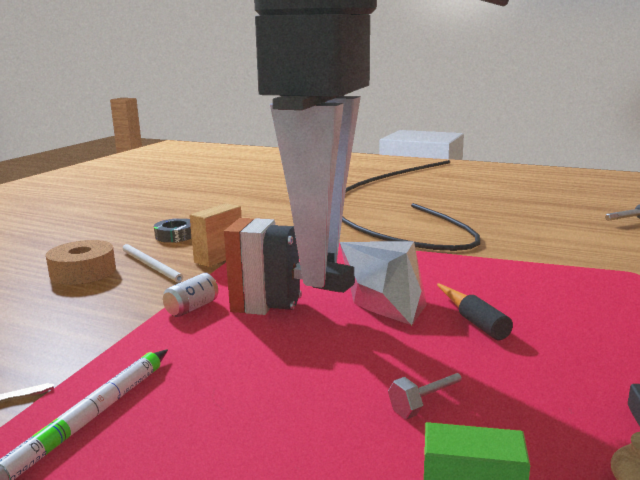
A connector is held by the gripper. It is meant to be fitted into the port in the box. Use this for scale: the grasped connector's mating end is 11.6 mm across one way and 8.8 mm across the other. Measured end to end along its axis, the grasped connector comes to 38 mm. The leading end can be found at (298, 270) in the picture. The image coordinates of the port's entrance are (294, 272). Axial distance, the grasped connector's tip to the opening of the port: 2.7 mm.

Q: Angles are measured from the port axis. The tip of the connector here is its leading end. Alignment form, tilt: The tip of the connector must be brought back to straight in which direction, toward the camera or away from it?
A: The tip must be brought back 15° toward the camera.

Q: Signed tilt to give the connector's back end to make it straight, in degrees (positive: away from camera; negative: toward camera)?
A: +15°

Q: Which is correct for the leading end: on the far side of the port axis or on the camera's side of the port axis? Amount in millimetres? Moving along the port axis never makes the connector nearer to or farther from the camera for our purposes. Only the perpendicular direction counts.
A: Can't tell exactly from this view: somewhere between 5 mm to the camera's side and 6 mm to the far side. A closer look or another angle would help.

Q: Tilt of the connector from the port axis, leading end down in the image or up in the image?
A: Up

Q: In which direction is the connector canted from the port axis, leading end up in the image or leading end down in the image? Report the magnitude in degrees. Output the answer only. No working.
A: 5 degrees up
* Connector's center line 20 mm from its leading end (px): (324, 275)
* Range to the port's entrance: 42.0 cm
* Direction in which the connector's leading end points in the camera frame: [-0.87, -0.12, 0.48]
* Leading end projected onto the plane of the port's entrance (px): (294, 270)
